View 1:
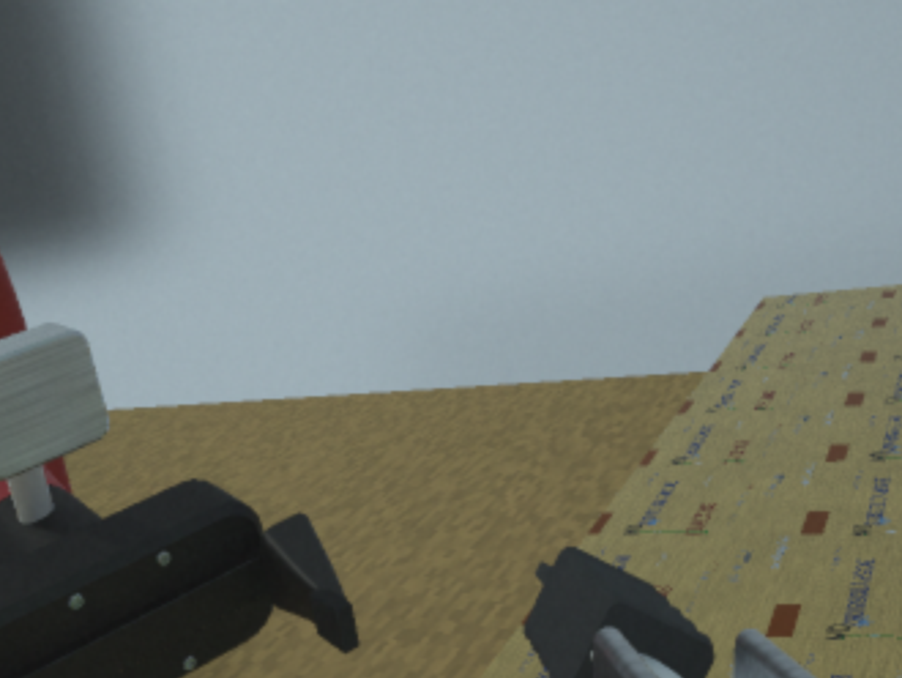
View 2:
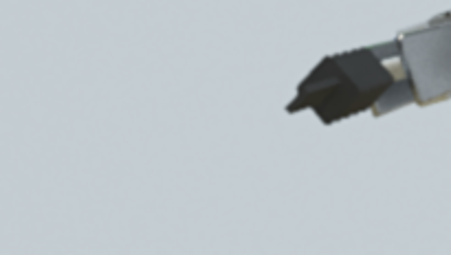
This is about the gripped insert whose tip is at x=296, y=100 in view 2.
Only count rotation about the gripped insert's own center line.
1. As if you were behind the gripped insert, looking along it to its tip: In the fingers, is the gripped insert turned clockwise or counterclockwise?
Clockwise

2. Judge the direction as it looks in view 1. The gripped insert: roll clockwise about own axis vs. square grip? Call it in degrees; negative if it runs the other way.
26
